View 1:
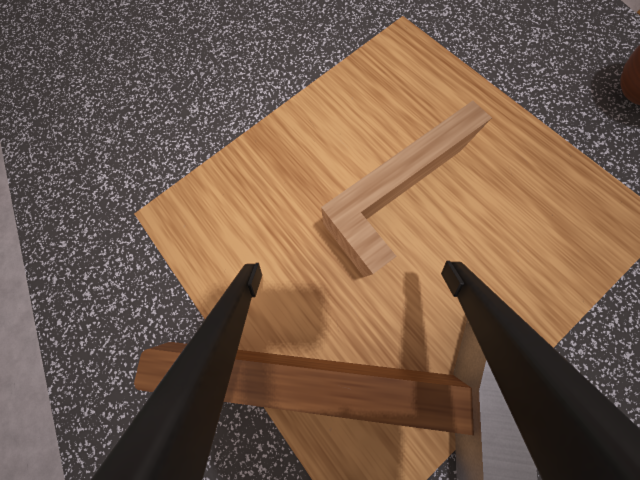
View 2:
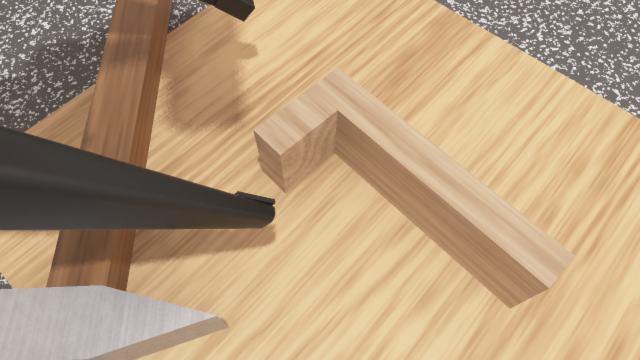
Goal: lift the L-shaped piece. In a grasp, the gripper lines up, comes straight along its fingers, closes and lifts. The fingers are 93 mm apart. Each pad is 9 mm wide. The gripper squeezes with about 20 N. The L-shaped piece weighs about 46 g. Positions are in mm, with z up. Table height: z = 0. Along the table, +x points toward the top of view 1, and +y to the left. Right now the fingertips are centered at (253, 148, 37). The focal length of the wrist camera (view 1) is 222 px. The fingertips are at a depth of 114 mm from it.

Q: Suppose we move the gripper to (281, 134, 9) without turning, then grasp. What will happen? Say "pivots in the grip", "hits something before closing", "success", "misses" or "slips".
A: success
